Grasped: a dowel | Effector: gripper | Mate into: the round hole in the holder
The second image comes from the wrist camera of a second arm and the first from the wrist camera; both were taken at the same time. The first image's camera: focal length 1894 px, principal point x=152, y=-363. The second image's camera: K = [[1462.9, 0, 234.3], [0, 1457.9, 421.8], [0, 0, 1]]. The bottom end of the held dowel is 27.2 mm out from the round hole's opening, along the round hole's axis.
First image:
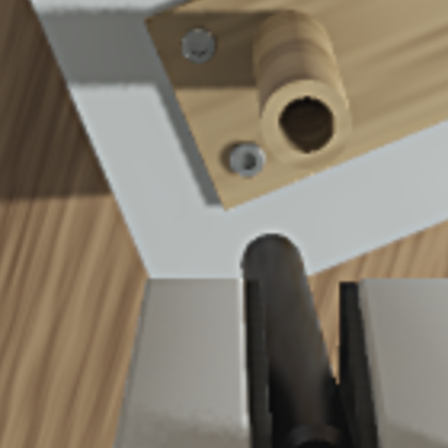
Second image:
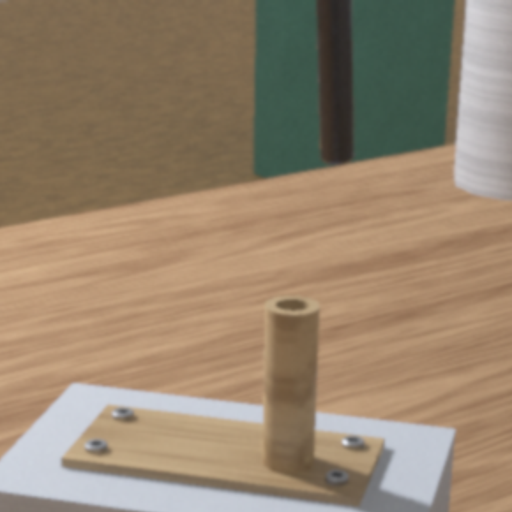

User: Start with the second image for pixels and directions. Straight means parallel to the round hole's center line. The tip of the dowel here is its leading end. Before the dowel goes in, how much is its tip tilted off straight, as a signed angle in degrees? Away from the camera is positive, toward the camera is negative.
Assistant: +2°
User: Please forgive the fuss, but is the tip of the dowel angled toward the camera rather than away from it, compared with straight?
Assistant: No
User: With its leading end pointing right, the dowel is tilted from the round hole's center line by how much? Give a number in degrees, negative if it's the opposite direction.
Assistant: 3
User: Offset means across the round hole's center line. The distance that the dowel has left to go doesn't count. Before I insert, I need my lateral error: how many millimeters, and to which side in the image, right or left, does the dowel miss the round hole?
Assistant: 7.3 mm, right
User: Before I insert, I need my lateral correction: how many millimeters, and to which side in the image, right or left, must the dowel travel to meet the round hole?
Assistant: 7.3 mm, left
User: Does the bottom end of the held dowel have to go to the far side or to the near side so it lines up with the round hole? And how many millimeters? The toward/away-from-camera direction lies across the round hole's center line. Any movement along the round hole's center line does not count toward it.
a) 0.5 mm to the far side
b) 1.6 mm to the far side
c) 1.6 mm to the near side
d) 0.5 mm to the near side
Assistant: c
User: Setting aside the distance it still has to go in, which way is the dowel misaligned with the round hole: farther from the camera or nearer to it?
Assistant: Farther
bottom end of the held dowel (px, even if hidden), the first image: x=271, y=262
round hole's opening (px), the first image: x=306, y=124
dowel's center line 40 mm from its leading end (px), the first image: x=305, y=419
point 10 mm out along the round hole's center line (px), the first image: x=312, y=152
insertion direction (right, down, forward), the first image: [0.02, -0.04, 1.00]
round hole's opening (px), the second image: x=292, y=304
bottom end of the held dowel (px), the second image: x=337, y=161
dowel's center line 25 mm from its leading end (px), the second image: x=334, y=21
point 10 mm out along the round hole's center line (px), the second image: x=293, y=254
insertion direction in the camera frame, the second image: [-0.01, 0.91, 0.42]
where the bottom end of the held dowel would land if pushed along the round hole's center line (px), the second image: x=331, y=303
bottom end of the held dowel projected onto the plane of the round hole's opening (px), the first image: x=261, y=172
